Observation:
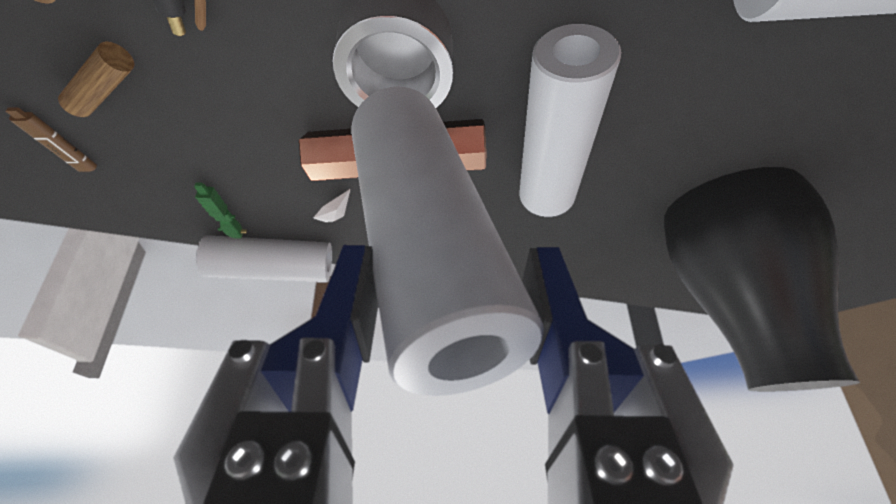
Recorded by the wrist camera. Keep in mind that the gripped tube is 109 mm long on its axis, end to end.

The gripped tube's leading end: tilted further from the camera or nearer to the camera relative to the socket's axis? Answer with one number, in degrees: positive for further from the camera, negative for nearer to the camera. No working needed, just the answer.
+19.4
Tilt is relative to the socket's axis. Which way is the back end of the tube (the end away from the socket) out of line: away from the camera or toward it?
Toward it
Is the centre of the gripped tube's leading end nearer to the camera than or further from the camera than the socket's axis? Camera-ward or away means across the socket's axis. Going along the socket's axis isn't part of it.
Further
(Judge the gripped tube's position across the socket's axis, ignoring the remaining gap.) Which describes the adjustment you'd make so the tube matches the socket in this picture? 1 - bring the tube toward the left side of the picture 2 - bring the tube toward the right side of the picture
1
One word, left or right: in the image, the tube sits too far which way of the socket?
right
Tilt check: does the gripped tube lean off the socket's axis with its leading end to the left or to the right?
Left
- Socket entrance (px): (393, 75)
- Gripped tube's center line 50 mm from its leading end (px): (420, 204)
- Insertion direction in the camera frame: [-0.01, -0.90, 0.43]
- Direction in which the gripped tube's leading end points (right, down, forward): [-0.23, -0.71, 0.67]
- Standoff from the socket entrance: 32.0 mm
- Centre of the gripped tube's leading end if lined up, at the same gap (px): (390, 128)
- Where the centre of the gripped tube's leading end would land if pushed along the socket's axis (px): (400, 78)
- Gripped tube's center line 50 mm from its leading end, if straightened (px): (391, 235)
